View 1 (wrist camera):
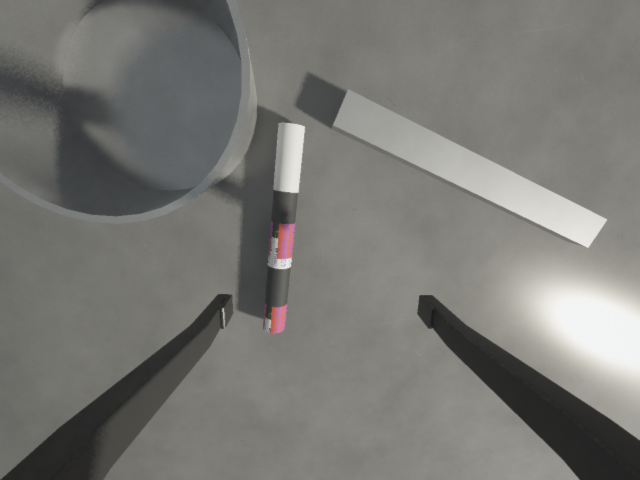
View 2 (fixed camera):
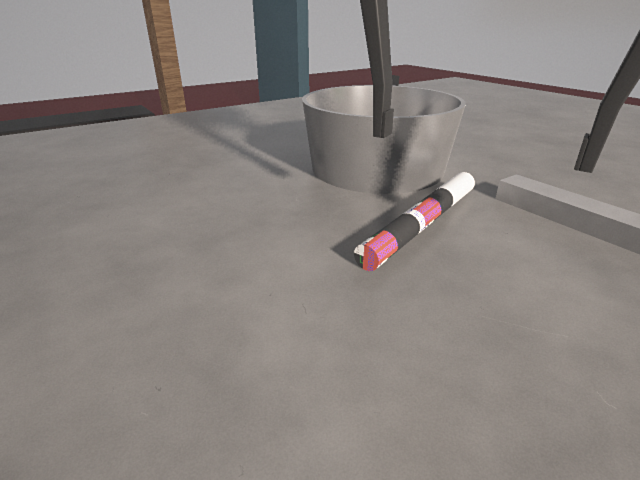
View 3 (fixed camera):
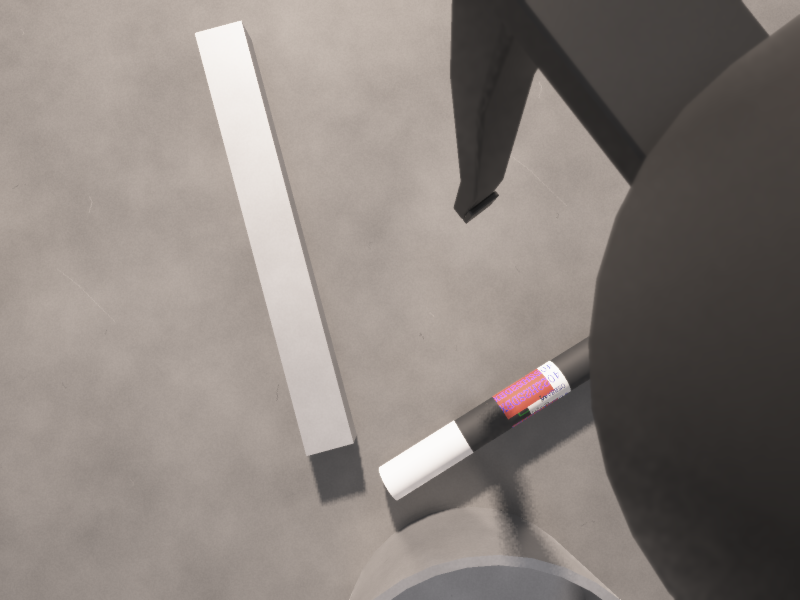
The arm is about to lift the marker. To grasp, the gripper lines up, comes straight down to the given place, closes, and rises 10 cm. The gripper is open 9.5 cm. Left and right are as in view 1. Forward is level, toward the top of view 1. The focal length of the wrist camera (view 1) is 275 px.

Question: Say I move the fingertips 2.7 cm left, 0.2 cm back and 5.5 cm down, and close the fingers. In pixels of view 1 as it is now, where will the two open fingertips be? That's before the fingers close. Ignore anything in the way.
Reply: (214, 270) and (350, 271)

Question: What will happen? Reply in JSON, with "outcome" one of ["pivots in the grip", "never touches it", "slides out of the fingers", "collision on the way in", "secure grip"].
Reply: {"outcome": "secure grip"}

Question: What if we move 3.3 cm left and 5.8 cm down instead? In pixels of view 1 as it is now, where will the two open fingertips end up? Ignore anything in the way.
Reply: (207, 266) and (341, 267)

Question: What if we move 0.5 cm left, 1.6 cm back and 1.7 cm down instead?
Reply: (234, 315) and (395, 315)

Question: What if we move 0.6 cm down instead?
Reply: (236, 298) and (413, 298)

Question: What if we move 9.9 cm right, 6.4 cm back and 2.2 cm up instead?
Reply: (431, 438) and (613, 435)

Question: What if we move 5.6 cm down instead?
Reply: (254, 266) and (387, 267)

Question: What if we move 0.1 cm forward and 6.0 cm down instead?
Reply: (255, 262) and (386, 264)

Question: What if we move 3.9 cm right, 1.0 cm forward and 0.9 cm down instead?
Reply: (309, 276) and (482, 277)
